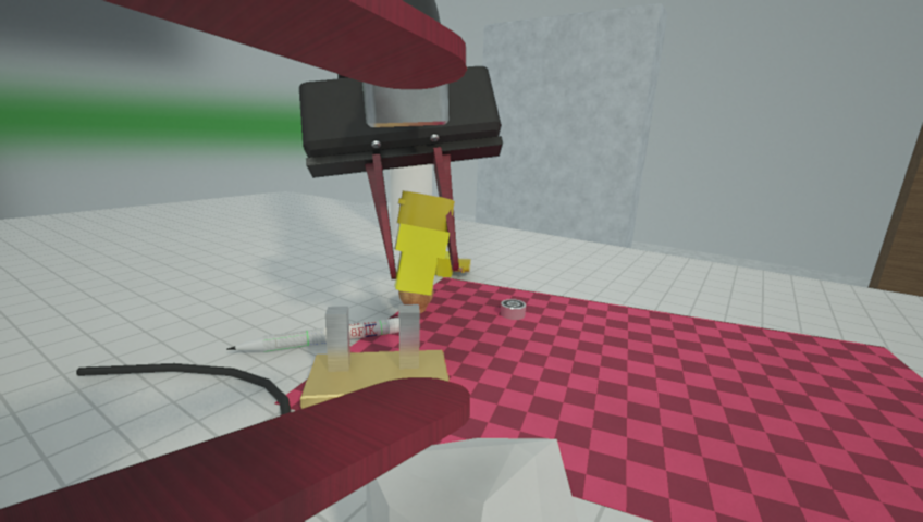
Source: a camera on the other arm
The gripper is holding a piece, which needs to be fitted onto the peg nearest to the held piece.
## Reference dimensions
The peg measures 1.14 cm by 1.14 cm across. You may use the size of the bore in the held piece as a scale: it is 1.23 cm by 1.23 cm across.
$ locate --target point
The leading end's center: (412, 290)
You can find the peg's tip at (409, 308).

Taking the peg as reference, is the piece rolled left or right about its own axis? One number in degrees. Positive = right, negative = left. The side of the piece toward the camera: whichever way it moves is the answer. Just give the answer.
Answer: 1

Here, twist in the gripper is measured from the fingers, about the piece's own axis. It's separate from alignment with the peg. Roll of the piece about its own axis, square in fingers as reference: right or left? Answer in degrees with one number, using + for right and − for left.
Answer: 4

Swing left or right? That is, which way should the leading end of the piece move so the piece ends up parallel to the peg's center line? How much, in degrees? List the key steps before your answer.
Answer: Leading end at (412, 290)
50 mm back along its center line: (427, 203)
If it were straight, that would be at (412, 202)
The difference has a component of 15.8 px right
At about 1.84 px/mm, that's 15.8 / 1.84 = 8.6 mm
Its top leans asin(8.6 / 50) = 10° that way, so its leading end points left
Answer: 10° right

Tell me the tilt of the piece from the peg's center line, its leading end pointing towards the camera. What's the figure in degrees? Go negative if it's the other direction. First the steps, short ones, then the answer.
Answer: If it were straight, the piece would be seen about 69° from end-on
It's seen about 83° from end-on
Its top leans 83 - 69 = 14° farther from the camera, so its leading end points closer to the camera
Answer: 14
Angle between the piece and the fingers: 28°

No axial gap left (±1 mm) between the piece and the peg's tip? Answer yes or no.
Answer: No
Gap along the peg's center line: 11.0 mm
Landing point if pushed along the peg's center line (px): (412, 308)
